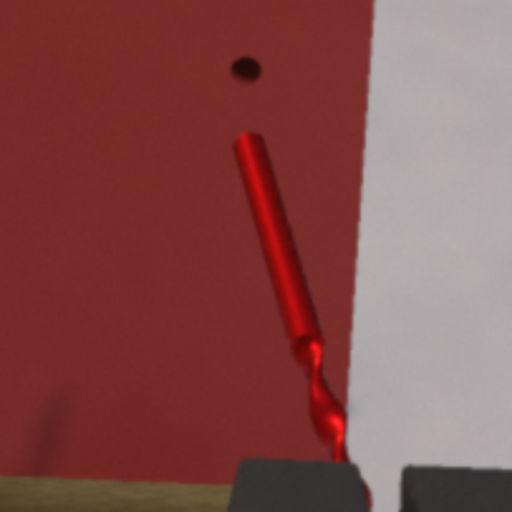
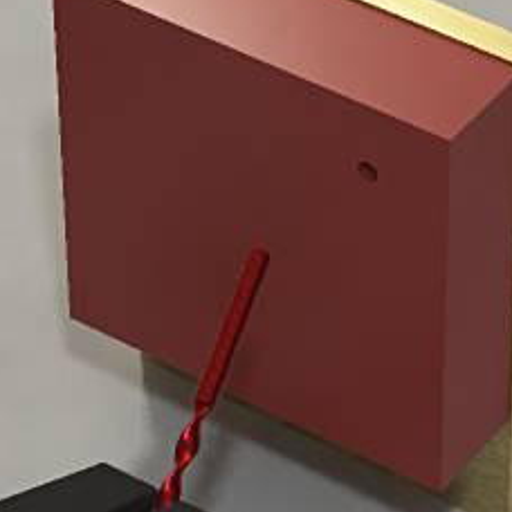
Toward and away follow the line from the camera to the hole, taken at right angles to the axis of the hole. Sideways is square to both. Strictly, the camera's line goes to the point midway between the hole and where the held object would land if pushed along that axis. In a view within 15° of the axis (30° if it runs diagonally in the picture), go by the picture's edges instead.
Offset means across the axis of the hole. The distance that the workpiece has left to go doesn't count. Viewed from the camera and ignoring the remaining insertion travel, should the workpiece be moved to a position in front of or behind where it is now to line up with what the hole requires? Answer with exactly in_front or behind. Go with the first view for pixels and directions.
behind
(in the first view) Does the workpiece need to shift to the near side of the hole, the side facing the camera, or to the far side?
far
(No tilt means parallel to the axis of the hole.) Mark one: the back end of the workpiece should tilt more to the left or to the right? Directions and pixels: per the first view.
left
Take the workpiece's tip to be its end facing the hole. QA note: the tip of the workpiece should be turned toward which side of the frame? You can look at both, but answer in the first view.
Right
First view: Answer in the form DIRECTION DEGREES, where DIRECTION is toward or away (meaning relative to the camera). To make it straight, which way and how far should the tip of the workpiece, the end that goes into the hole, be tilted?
away 19.8
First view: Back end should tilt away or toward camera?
toward
